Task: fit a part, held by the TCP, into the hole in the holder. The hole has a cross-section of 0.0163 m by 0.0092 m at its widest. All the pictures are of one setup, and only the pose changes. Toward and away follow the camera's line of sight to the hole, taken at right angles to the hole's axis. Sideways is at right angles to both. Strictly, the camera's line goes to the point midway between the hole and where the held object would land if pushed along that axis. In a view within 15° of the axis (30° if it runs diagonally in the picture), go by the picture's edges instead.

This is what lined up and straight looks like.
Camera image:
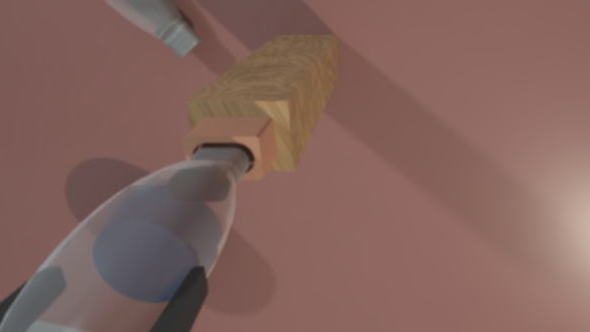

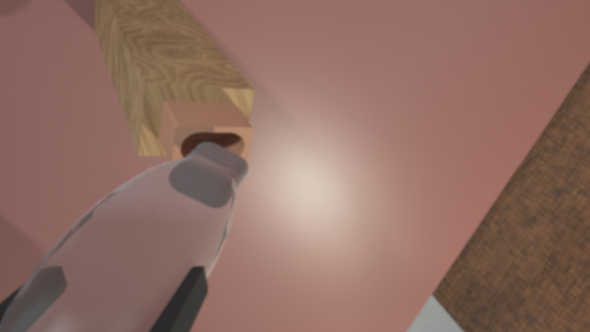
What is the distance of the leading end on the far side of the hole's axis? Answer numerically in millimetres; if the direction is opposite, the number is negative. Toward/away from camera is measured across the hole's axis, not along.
1.8
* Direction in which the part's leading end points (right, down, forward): [0.00, -0.40, 0.92]

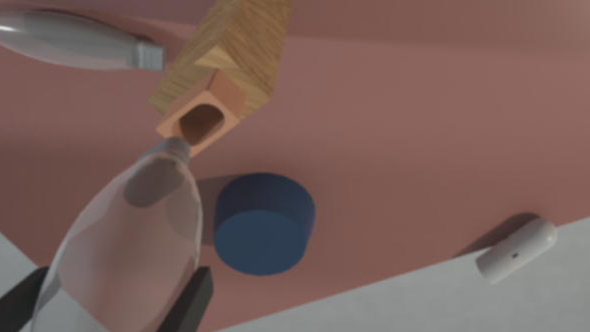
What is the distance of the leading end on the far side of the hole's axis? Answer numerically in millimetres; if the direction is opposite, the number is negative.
4.4
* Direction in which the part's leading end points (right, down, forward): [-0.28, -0.42, 0.86]

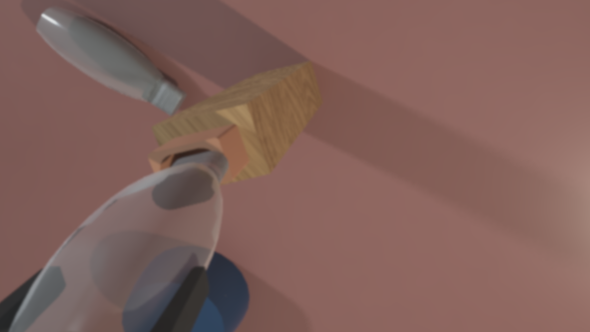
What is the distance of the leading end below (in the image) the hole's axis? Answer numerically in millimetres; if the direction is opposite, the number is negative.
-0.8
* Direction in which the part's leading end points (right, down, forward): [-0.12, -0.37, 0.92]

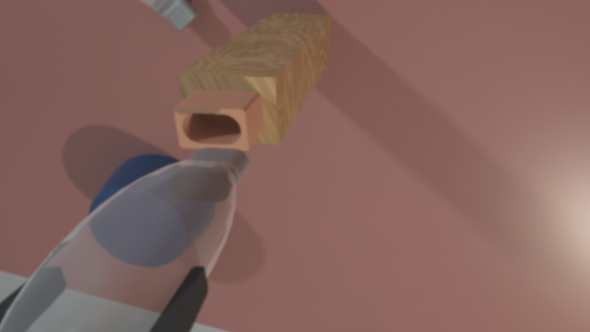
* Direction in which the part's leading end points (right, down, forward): [0.00, -0.40, 0.92]

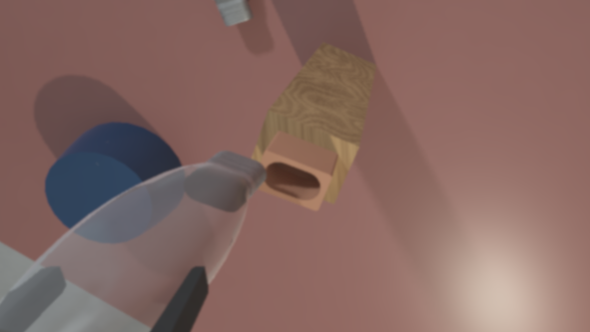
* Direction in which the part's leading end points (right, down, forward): [0.10, -0.36, 0.93]

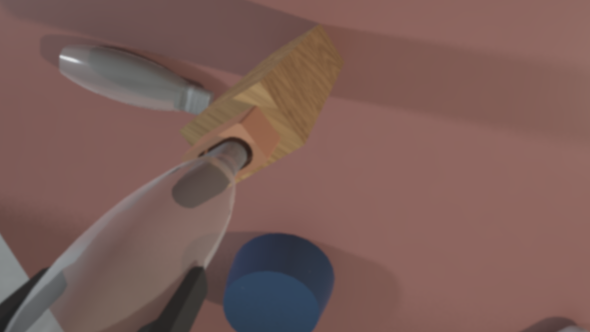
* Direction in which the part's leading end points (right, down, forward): [0.00, -0.40, 0.92]

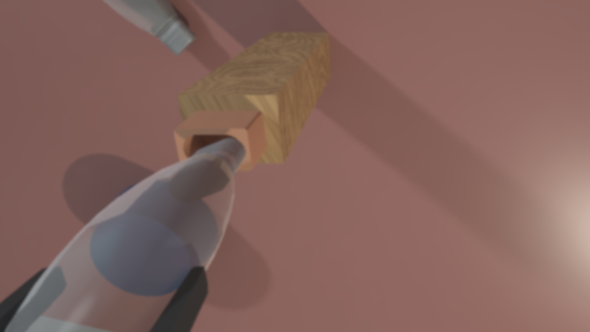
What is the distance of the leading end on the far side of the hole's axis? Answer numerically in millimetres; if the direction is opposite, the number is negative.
-3.6
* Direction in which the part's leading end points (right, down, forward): [0.00, -0.43, 0.90]
